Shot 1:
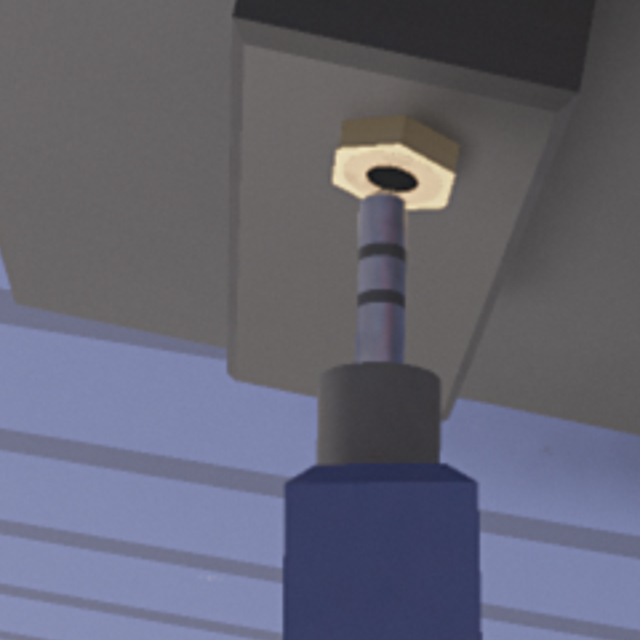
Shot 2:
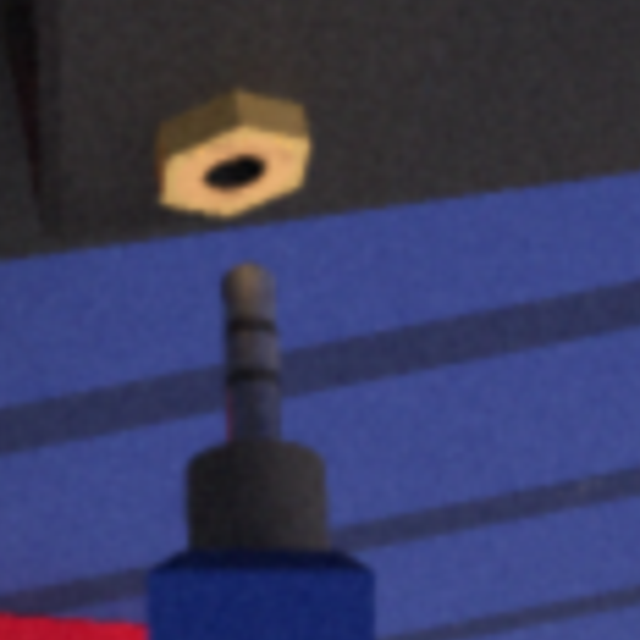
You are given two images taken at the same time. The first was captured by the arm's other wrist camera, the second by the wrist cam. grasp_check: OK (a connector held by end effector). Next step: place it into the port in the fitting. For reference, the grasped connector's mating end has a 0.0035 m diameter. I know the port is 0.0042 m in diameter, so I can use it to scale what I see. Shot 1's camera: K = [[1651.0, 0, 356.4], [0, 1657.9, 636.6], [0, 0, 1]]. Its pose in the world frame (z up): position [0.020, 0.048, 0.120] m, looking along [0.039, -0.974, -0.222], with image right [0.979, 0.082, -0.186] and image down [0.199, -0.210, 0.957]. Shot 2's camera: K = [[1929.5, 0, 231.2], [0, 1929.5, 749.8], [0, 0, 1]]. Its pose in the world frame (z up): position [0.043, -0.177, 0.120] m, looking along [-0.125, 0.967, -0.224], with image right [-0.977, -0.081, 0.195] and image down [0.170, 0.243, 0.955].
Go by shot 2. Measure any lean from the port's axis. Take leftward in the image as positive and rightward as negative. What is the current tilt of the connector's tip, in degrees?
-9°
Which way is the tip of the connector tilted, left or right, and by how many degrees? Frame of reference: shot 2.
Right, 9 degrees
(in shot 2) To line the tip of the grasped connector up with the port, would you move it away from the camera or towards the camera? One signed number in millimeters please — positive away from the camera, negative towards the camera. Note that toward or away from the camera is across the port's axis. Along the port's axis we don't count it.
-5.1
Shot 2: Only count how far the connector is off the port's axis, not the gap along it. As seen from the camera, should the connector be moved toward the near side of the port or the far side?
near
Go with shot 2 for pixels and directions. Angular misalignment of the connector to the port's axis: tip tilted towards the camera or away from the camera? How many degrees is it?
Away, 5°
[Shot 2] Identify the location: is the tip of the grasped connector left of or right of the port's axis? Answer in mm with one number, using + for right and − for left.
-0.6
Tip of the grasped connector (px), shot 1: (383, 197)
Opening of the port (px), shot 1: (392, 178)
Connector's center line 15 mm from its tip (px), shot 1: (379, 395)
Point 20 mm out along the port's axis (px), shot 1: (343, 421)
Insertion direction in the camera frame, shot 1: [0.19, -0.96, 0.22]
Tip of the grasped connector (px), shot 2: (247, 272)
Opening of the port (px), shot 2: (235, 173)
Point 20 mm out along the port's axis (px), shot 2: (300, 465)
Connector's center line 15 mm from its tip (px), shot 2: (255, 484)
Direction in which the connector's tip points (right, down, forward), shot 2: [-0.03, -0.96, 0.29]
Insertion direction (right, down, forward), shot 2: [-0.20, -0.95, 0.22]
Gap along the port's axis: 4.3 mm
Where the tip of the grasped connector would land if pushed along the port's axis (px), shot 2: (234, 213)
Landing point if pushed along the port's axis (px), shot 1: (394, 144)
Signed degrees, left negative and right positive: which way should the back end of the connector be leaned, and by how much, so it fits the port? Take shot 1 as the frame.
-10°
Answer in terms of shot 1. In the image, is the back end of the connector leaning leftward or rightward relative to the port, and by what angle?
Rightward, 10°
